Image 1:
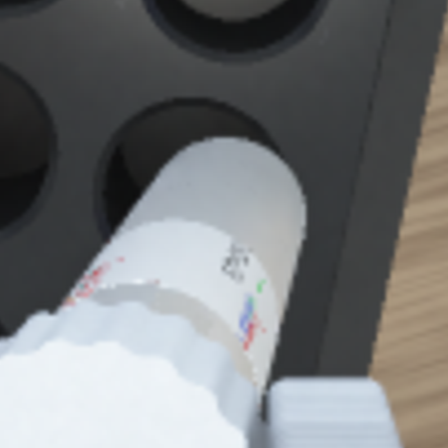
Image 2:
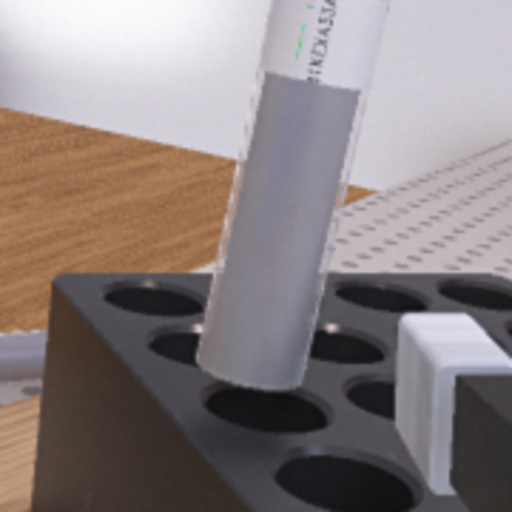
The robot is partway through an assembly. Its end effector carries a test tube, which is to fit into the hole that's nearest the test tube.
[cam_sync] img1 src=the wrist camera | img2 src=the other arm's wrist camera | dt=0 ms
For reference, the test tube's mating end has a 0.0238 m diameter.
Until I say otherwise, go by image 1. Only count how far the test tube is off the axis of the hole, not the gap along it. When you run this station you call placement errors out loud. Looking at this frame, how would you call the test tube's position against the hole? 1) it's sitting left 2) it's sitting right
2

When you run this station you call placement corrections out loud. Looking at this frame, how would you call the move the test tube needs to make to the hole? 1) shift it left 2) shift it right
1

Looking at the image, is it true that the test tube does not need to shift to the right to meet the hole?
Yes

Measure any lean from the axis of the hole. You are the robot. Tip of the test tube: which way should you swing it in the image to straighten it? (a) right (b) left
b

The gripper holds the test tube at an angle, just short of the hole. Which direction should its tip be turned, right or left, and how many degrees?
Left, 5 degrees

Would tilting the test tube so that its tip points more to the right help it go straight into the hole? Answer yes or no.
no

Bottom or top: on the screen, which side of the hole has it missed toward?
bottom

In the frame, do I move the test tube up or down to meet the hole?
up
